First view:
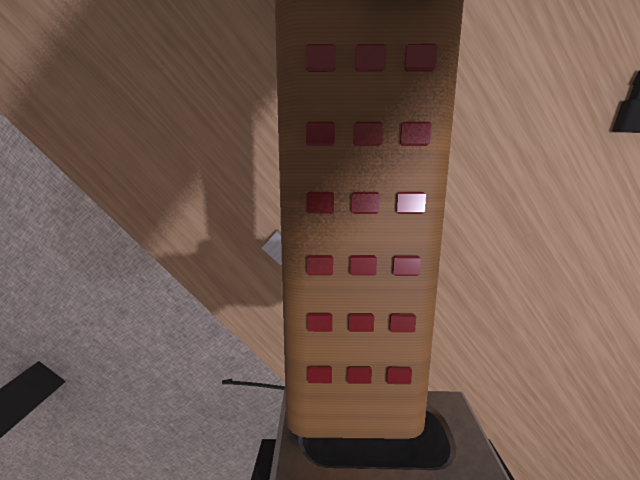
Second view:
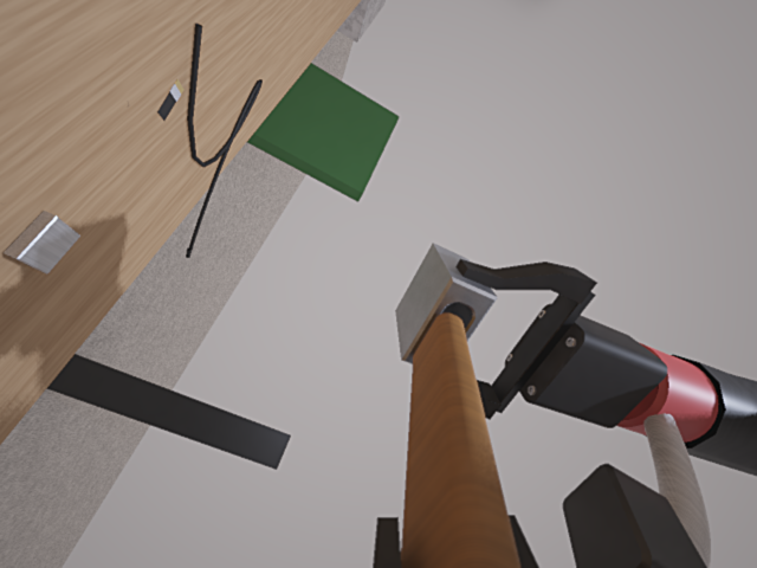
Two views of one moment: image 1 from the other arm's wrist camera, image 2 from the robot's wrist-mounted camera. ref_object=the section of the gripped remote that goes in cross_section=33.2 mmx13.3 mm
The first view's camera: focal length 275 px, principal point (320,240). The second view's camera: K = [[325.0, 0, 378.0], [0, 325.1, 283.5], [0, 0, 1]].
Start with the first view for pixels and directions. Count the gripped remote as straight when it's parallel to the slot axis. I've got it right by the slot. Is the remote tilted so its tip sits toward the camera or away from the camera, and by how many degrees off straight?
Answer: Tip toward the camera, 9°

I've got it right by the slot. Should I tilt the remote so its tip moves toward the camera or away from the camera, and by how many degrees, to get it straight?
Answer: Tip away from the camera, 9°
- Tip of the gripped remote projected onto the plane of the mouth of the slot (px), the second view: (436,340)
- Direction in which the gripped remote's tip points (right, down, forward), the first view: [0.00, 0.98, 0.20]
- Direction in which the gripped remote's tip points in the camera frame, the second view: [0.13, -0.35, 0.93]
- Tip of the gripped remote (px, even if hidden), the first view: (353,416)
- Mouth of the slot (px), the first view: (374,430)

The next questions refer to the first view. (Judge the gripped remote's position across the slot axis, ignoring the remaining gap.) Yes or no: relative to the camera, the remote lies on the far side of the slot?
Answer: Yes
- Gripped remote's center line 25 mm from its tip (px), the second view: (439,373)
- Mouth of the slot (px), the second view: (446,334)
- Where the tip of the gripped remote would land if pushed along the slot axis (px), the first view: (353,419)
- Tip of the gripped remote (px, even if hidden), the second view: (437,341)

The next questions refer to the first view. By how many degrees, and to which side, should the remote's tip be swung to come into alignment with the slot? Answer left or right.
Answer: 2 degrees, left

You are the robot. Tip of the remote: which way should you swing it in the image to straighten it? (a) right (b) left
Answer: b

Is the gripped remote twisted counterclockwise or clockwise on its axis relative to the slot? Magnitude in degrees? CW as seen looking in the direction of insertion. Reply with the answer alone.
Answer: 0 degrees
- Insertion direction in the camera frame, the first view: [0.00, 0.94, 0.35]
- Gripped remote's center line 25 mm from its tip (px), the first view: (356,323)

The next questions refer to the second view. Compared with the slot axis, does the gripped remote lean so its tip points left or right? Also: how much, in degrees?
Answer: 6 degrees right

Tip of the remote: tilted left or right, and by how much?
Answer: Right by 6°
